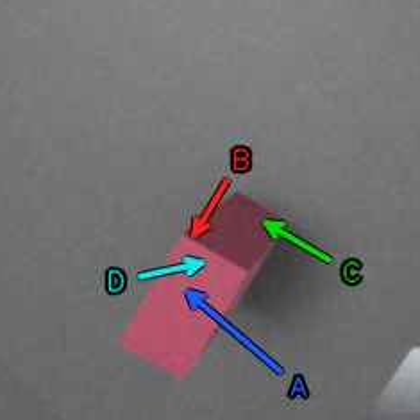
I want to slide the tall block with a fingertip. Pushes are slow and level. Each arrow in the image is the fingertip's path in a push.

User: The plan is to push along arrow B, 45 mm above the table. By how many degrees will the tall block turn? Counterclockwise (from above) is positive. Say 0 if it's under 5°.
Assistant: 20
